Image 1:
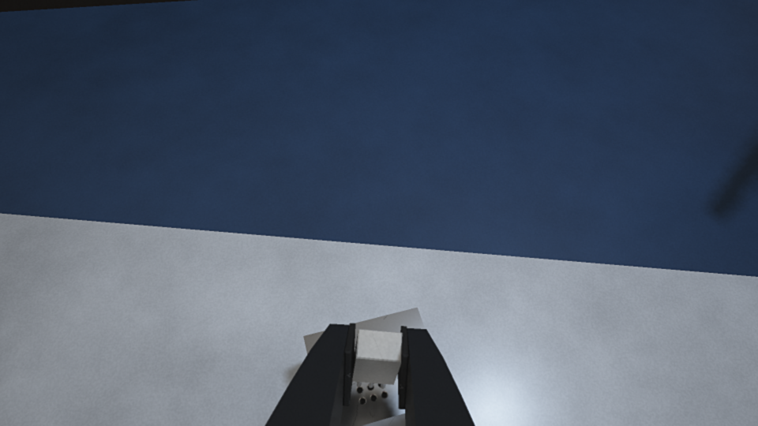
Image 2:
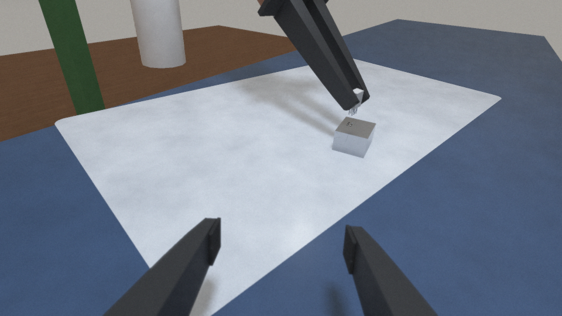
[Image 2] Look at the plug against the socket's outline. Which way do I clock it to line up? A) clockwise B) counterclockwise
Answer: B
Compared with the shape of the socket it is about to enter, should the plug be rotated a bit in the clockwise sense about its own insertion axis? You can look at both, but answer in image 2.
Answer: No
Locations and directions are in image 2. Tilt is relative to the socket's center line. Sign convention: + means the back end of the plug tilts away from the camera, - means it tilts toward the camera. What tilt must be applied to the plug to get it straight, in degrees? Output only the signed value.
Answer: +5
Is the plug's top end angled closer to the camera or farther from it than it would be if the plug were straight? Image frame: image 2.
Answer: It's angled closer to the camera.
